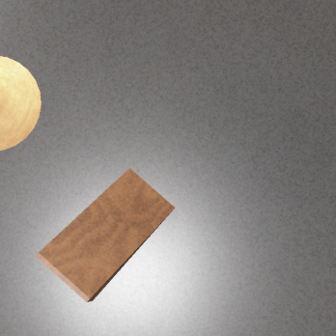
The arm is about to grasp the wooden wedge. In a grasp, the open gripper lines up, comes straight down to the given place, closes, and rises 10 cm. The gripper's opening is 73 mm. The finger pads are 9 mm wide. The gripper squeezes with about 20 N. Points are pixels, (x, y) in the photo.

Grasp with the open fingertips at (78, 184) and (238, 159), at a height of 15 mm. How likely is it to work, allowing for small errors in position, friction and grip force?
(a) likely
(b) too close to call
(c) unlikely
c
